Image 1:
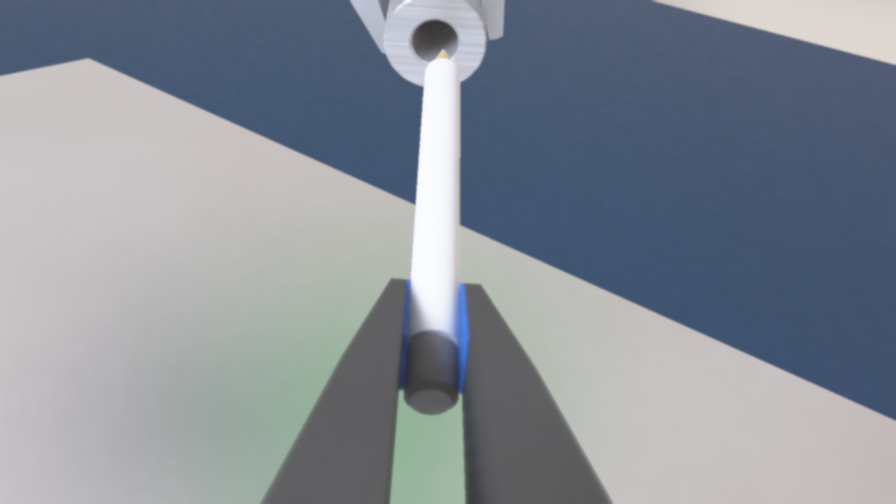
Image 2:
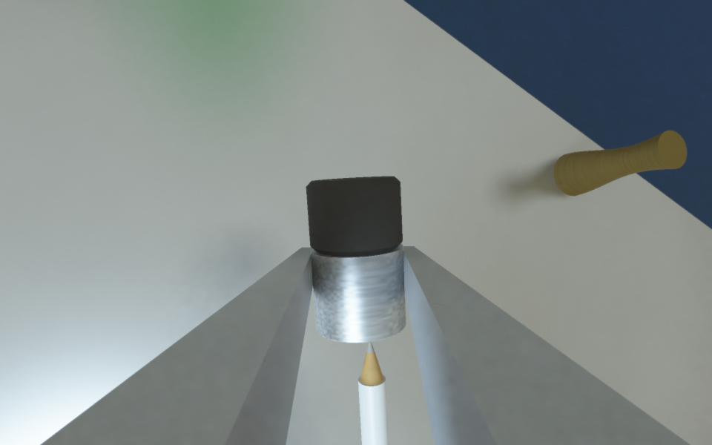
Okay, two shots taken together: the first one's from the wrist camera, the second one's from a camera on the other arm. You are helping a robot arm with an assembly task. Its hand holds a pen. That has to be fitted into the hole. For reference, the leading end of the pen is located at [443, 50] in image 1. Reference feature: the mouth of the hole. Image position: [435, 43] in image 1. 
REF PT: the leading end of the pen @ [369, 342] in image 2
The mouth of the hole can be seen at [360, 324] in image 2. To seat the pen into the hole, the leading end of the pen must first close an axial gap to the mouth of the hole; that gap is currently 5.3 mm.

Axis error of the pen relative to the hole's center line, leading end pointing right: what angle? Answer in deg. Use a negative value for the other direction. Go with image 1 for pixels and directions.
0
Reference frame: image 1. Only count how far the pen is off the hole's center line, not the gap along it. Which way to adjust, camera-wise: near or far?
Far.
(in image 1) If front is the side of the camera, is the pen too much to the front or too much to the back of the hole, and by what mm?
Too much to the front, 0.9 mm.
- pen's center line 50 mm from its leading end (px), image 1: [439, 170]
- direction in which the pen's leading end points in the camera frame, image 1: [0.01, -0.68, 0.74]
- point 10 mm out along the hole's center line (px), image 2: [362, 356]
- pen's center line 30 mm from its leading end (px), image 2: [375, 435]
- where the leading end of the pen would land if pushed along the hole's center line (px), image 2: [368, 324]
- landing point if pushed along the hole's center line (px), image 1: [443, 40]
